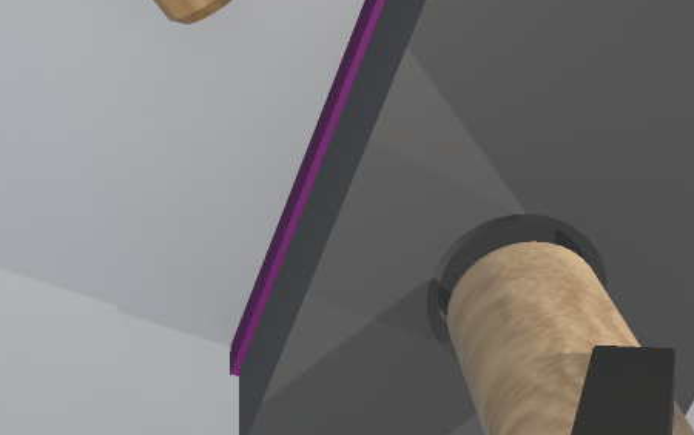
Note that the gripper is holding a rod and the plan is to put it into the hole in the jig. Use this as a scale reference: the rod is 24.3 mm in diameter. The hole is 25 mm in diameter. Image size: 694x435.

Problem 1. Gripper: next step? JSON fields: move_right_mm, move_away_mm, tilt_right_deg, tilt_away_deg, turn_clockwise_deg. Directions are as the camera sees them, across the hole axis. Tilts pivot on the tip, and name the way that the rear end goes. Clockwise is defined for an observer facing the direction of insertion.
{"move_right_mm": 0.1, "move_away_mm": -0.1, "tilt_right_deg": 1, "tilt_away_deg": -3, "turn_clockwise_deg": 0}
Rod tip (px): (526, 311)
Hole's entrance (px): (520, 298)
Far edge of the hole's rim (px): (550, 355)
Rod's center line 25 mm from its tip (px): (571, 404)
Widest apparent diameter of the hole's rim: 158 px
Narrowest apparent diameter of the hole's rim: 135 px
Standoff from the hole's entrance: 4.2 mm
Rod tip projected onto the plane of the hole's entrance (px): (520, 299)
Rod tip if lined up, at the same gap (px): (526, 310)
